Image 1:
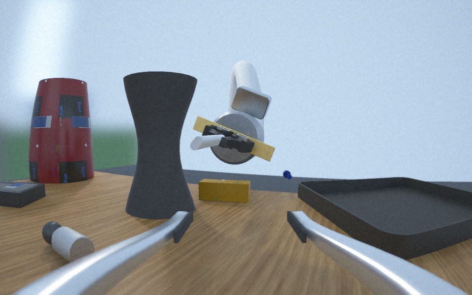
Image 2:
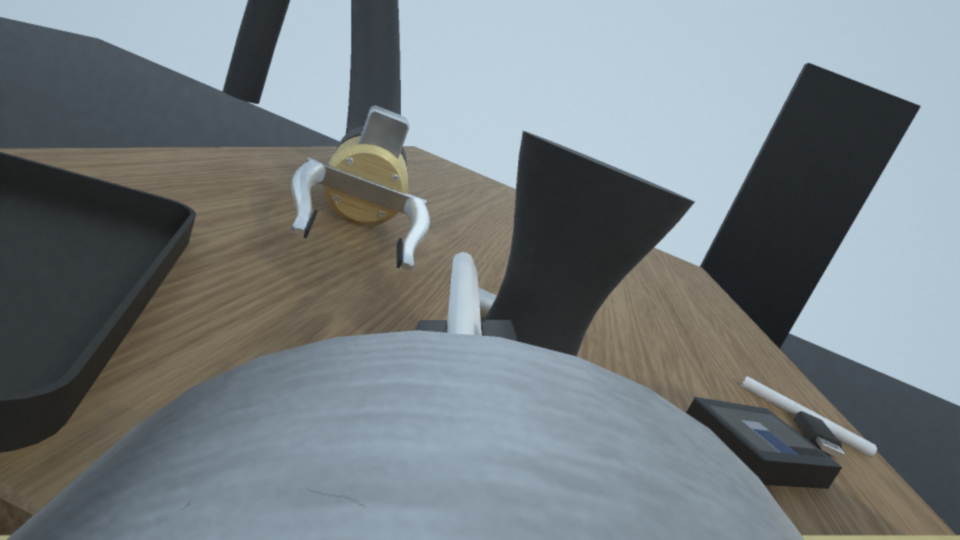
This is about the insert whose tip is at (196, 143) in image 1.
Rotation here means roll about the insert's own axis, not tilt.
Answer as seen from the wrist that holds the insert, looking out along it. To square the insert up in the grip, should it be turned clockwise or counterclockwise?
Clockwise
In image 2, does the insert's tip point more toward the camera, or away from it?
Away
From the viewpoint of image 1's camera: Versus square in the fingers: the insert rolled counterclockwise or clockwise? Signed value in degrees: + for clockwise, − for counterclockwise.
18
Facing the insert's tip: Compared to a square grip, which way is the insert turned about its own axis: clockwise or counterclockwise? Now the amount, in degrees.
Clockwise, 18°
